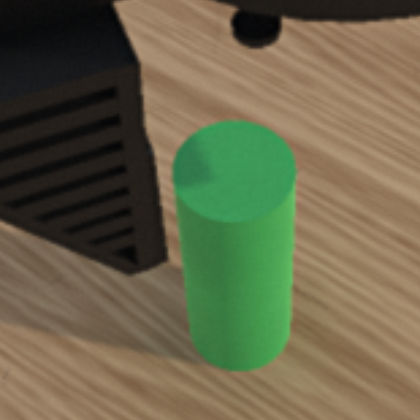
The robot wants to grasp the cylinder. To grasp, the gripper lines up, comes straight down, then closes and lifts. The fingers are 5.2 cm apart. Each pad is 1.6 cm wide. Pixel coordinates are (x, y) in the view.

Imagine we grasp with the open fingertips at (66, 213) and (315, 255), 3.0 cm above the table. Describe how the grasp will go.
It's held firmly, and lifts cleanly.
